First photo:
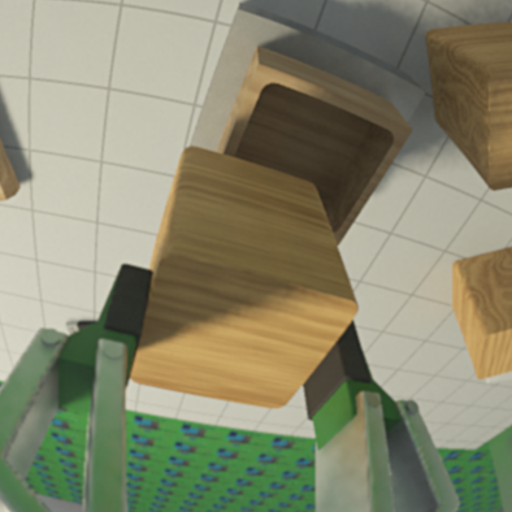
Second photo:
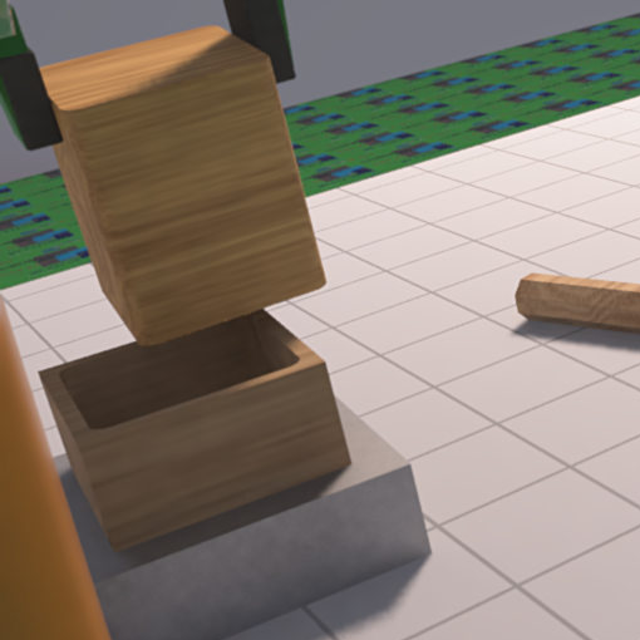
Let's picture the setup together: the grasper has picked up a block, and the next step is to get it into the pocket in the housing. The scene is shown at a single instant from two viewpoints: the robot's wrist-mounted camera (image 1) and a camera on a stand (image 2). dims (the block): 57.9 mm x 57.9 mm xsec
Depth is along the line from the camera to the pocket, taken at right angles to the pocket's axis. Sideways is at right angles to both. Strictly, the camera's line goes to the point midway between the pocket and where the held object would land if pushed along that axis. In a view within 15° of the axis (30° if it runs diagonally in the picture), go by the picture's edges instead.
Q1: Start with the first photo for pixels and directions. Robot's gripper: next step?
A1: Swing the block's tail end 4 degrees to the left and 4 degrees further from the camera, pivoting on its leading end. Move the block 33.0 mm to the right and 20.1 mm nearer to the camera. Then push it straight in.
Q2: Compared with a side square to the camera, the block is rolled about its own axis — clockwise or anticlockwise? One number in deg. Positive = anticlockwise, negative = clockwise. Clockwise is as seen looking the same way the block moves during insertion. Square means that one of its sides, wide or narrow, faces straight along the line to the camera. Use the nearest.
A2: -20
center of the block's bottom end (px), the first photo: [231, 221]
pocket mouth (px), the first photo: [305, 165]
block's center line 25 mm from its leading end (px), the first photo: [232, 255]
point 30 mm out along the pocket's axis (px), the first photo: [314, 205]
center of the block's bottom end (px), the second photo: [212, 286]
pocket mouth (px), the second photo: [176, 366]
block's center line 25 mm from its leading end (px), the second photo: [190, 212]
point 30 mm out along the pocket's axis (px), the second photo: [147, 269]
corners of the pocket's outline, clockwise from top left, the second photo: [55, 370], [247, 310], [304, 362], [92, 433]
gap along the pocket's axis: 10.1 mm
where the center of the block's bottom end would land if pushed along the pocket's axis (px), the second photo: [220, 316]
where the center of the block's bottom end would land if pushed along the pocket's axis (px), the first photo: [232, 208]
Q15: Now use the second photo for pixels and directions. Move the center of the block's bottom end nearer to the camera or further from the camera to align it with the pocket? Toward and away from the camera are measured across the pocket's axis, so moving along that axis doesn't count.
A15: nearer
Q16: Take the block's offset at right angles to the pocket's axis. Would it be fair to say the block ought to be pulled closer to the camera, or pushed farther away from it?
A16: pulled
